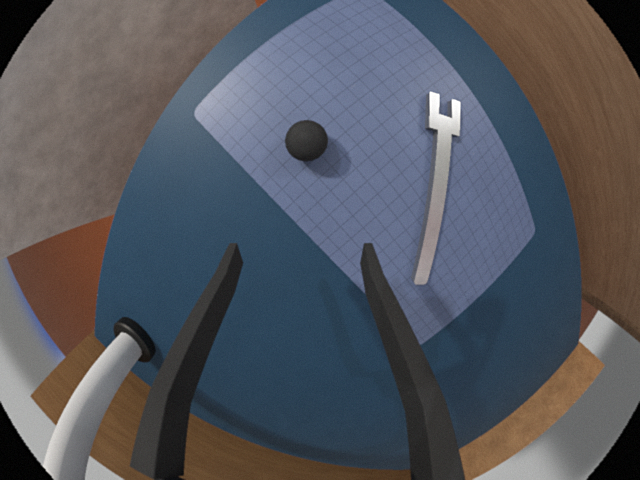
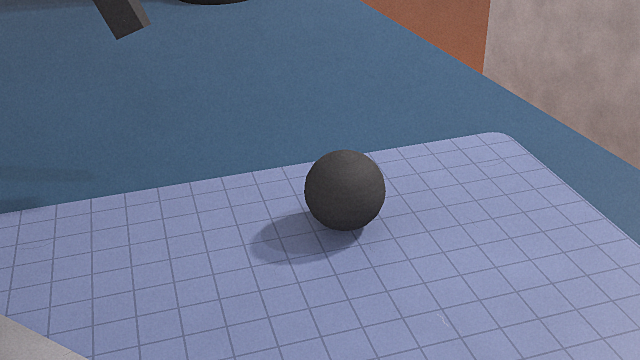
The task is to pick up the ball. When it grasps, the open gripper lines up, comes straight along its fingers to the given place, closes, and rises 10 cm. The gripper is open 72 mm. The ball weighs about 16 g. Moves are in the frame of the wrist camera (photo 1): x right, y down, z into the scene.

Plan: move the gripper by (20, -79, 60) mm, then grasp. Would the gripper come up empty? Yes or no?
Yes

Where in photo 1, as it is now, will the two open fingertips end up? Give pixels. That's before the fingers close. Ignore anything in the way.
(288, 160) and (369, 161)

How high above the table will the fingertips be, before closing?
15 mm
